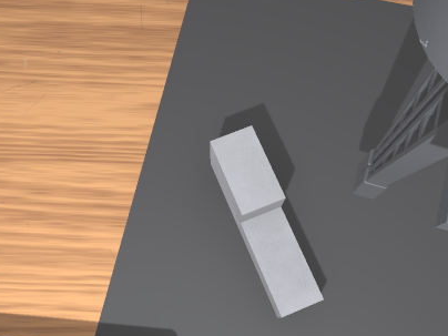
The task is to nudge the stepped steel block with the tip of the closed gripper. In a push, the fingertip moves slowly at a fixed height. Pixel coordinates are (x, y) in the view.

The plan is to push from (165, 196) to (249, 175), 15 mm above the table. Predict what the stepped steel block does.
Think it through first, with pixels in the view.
In the view, it goes mostly right.
The center of mass is at (257, 210).
The push's line passes above the center of mass.
Pushing right, above the center of mass, turns it clockwise.
Answer: It slides, and turns clockwise by about 25° (seen from above).
